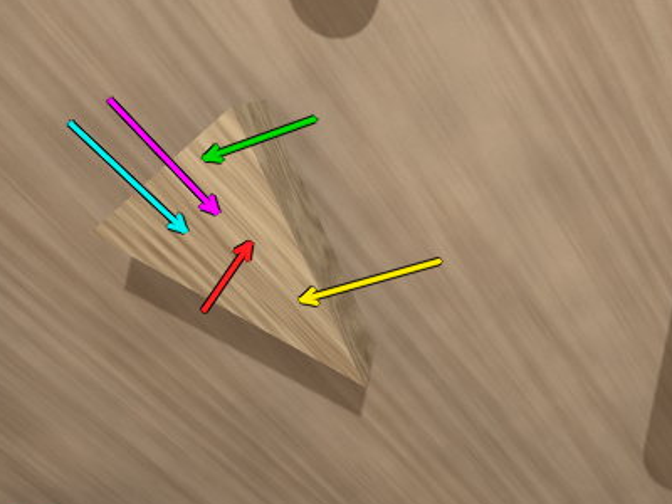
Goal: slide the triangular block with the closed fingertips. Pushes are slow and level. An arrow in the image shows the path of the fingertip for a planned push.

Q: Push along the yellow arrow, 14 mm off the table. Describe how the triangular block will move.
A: It slides, and turns clockwise by about 30° (seen from above).
